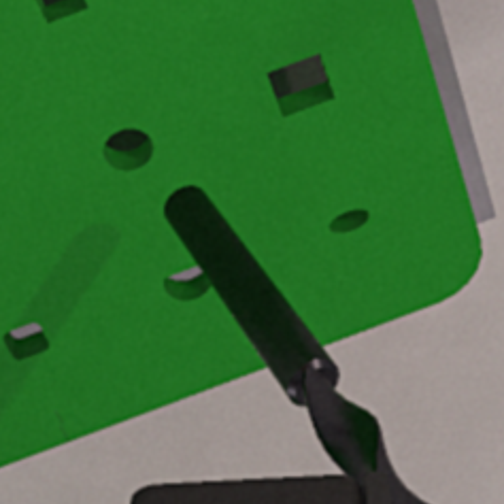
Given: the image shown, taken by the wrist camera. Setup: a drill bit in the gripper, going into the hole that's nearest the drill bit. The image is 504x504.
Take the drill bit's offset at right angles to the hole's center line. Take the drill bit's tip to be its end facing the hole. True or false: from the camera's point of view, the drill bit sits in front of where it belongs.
False
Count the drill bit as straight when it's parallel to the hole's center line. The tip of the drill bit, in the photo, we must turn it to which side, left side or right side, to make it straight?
right
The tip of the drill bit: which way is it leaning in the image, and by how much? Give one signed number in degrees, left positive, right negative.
14°
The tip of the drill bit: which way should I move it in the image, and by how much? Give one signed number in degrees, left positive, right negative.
-14°
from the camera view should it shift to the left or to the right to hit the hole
to the left
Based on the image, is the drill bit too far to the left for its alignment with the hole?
No
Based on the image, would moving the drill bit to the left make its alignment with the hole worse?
No
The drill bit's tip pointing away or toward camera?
away
